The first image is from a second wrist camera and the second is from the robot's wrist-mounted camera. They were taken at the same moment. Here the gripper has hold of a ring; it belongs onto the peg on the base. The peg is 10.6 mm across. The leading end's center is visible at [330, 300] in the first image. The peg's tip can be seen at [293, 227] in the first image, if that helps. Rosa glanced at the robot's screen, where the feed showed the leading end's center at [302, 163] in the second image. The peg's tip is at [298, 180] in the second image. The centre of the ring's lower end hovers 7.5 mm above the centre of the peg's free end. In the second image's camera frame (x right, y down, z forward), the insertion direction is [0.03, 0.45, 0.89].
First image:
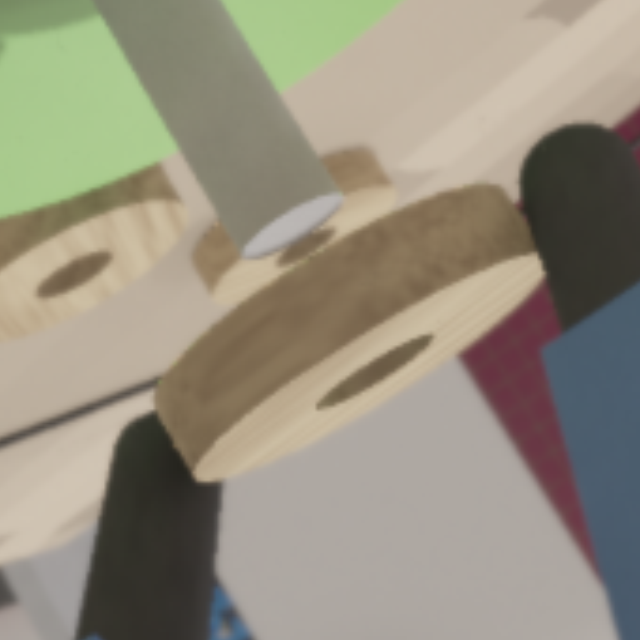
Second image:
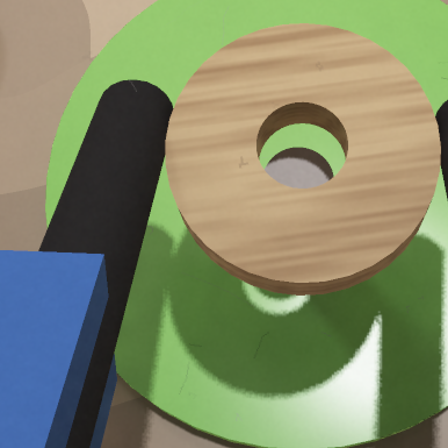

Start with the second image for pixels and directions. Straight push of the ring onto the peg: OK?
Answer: Yes. It's lined up and straight, so guide it straight on.

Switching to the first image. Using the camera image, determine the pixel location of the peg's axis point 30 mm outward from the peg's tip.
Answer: [470, 516]

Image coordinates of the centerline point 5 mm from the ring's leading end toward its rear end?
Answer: [360, 348]

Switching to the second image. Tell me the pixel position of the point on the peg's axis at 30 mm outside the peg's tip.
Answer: [299, 97]

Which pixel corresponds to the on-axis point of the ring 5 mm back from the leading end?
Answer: [302, 151]

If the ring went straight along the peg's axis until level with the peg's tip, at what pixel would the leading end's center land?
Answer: [301, 181]

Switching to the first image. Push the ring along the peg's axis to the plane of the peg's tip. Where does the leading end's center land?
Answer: [288, 231]

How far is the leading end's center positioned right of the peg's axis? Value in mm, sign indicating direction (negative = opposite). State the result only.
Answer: -0.5

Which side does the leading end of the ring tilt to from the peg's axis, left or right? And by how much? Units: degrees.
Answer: left, 1 degree
